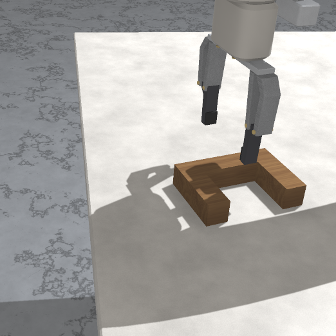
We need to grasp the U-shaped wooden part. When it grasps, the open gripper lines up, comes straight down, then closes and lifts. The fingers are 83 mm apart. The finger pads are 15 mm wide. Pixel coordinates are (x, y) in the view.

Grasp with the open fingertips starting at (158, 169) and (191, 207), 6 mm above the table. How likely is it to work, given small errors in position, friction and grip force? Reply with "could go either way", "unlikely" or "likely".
unlikely
